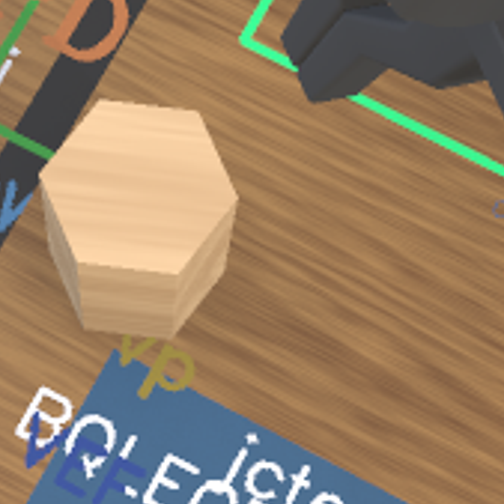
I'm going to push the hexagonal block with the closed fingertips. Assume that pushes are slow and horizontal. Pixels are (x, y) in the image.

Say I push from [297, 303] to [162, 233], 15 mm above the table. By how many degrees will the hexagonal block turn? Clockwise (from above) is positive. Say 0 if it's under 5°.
-20

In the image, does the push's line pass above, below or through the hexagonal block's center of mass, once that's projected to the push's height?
Above it

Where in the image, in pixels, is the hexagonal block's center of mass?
[137, 226]

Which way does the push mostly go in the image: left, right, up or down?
left
